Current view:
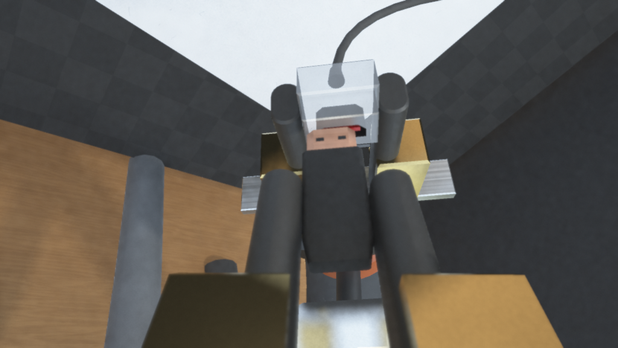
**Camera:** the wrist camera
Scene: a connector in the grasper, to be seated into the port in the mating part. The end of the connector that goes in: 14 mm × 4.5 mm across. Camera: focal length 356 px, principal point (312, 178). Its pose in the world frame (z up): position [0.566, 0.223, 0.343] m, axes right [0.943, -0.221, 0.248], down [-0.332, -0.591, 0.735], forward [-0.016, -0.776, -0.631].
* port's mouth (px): (341, 132)
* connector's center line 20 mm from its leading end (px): (334, 188)
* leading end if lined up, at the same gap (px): (341, 132)
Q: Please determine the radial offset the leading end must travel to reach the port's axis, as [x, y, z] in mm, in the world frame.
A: [3.0, -0.5, 0.7]
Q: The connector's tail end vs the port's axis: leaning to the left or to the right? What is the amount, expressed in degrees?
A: 0°
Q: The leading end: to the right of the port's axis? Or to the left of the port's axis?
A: left
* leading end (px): (330, 133)
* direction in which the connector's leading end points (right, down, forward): [-0.02, -0.79, 0.62]
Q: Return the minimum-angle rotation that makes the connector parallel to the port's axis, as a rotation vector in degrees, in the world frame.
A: [0, 0, 0]
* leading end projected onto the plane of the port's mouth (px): (330, 133)
